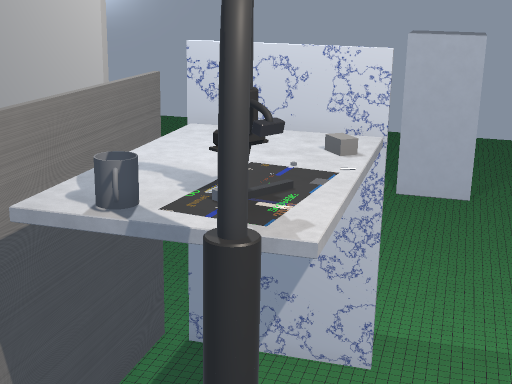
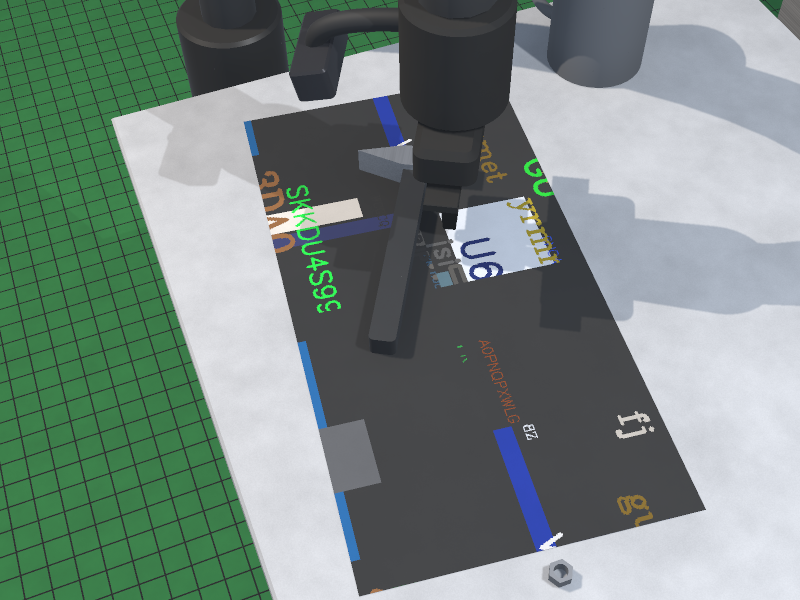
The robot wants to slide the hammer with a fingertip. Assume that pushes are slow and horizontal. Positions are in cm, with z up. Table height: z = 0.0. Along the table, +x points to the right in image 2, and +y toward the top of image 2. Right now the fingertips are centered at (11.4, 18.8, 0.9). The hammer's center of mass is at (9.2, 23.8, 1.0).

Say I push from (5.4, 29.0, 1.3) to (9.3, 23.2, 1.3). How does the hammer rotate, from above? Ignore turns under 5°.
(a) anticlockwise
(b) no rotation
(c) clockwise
a
